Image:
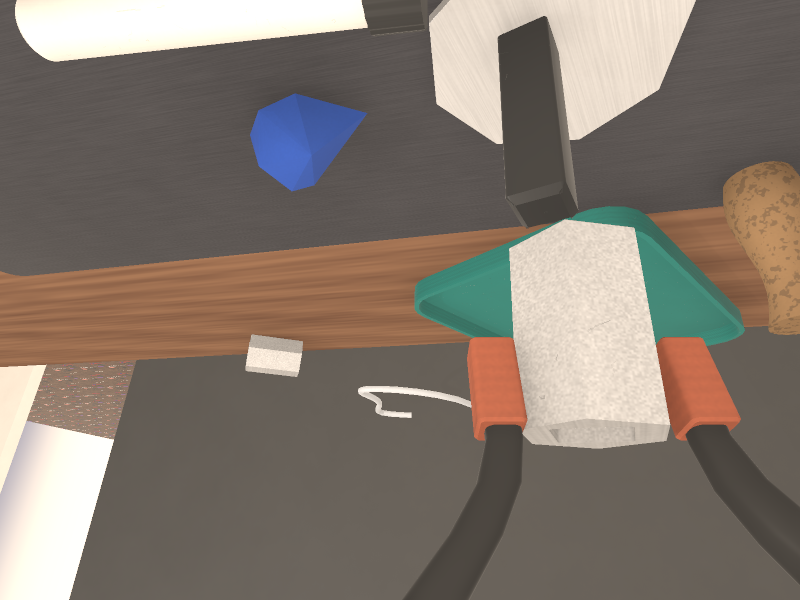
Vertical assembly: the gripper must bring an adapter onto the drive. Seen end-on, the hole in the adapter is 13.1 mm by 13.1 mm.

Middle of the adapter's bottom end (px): (572, 254)
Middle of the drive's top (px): (543, 211)
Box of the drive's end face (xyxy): [511, 191, 574, 229]
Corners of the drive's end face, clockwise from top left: (511, 205), (561, 191), (574, 218), (526, 229)
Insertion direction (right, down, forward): [0.04, -0.91, 0.42]
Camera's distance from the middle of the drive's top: 11.2 cm
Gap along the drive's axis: 12 mm
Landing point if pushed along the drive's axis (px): (567, 207)
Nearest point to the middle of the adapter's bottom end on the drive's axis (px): (547, 258)
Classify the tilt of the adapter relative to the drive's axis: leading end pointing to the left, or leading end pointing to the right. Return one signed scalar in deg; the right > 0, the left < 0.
0.0
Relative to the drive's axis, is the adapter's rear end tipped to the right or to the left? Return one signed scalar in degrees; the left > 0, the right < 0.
0.0
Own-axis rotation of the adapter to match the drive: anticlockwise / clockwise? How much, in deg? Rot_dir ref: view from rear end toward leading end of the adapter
Anticlockwise, 6.9°
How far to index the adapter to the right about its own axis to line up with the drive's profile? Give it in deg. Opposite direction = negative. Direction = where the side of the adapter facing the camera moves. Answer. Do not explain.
-6.9
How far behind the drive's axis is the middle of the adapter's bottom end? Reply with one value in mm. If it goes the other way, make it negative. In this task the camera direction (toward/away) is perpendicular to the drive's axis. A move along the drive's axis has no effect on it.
0
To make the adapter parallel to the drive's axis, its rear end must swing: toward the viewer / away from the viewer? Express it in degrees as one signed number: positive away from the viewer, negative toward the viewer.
1.0
